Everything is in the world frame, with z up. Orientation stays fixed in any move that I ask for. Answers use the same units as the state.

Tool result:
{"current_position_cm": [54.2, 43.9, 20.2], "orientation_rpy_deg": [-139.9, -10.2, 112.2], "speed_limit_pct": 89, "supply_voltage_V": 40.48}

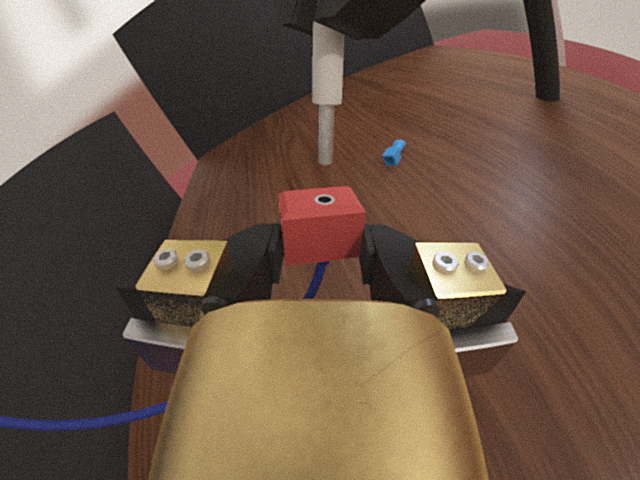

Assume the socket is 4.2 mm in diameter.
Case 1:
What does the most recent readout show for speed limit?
89%
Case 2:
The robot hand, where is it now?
[54.2, 43.9, 20.2]
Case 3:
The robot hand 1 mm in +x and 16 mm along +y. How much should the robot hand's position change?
[0.1, 1.6, 0.0]
